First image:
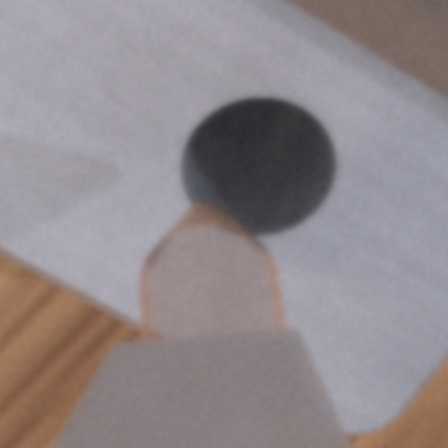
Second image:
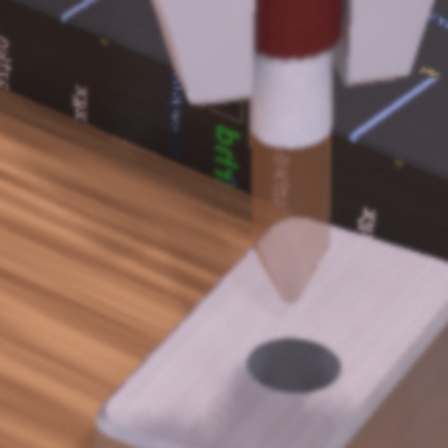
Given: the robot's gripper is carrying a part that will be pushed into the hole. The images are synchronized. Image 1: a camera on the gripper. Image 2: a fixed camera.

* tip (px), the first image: [201, 216]
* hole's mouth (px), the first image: [258, 167]
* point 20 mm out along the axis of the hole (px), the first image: [284, 313]
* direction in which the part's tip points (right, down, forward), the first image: [-0.07, -0.44, 0.89]
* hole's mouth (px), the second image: [293, 365]
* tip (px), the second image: [290, 297]
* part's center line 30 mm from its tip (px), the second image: [291, 83]
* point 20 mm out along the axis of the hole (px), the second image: [303, 225]
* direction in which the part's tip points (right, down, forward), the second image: [0.06, 0.81, 0.59]
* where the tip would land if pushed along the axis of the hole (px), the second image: [287, 343]
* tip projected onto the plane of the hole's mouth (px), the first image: [196, 171]
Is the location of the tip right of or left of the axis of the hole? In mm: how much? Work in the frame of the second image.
left, 1.0 mm
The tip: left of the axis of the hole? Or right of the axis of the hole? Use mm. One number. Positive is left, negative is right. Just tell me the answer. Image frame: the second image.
1.0
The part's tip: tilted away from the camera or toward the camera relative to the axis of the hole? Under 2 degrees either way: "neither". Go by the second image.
neither
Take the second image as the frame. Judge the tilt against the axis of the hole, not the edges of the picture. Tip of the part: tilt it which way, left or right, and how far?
3° to the left
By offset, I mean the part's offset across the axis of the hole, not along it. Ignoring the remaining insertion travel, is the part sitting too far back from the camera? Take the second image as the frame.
Yes.
